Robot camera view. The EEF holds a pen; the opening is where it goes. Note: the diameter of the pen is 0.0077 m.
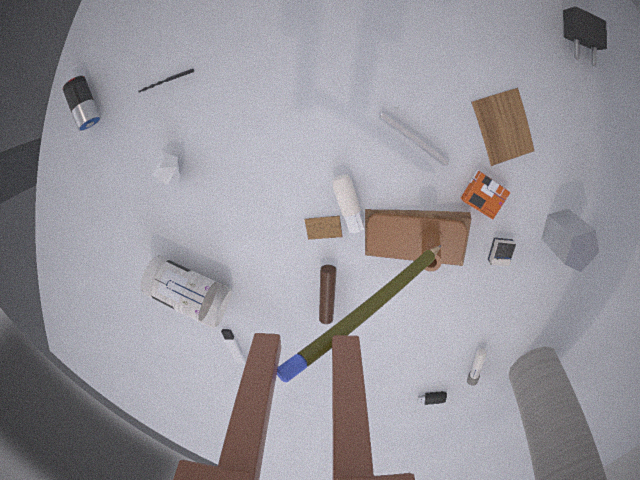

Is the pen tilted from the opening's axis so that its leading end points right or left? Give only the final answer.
Right
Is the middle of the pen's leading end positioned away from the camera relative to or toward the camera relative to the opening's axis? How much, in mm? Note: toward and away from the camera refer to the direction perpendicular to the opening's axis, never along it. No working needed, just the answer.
14 mm toward
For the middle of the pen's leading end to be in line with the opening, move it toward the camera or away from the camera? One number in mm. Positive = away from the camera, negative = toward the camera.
+14
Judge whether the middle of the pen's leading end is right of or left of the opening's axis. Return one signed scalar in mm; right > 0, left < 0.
+7
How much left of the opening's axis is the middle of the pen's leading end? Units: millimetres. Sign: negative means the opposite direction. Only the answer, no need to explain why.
-7
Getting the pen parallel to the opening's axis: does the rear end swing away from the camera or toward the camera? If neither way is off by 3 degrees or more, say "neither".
neither
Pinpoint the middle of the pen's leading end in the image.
(440, 245)
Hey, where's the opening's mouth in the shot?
(431, 262)
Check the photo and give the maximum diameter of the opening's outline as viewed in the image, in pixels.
12
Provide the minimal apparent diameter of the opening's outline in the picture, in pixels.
10
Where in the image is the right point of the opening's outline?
(437, 262)
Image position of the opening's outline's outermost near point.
(430, 257)
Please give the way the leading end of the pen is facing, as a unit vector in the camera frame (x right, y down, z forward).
[0.74, -0.44, 0.51]
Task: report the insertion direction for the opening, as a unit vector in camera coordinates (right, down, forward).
[0.31, -0.47, 0.82]
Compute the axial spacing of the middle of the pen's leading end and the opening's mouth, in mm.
2
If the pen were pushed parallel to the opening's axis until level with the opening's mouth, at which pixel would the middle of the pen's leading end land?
(440, 243)
